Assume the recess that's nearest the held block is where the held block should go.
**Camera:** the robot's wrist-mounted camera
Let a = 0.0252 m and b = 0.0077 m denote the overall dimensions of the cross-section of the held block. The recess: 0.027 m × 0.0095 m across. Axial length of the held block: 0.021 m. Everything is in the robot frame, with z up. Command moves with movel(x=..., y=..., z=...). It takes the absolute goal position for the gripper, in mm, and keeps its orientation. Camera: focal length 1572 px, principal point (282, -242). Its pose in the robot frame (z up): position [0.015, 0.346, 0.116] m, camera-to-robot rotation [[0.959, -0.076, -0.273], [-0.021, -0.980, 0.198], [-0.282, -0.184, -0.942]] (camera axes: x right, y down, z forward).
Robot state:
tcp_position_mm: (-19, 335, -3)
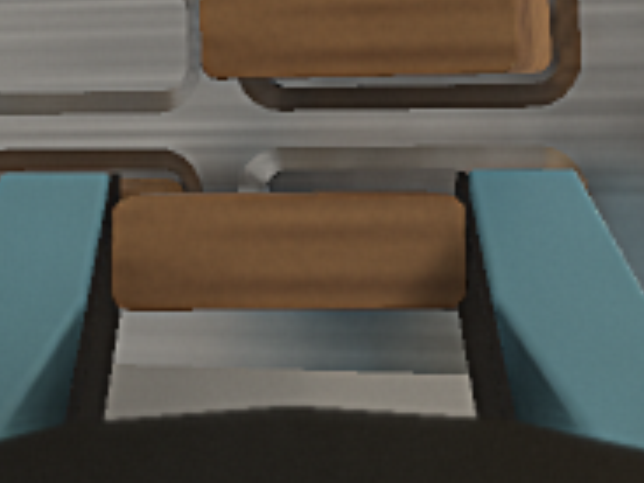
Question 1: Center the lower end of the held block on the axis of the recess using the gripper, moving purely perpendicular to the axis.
movel(x=-10, y=335, z=-3)
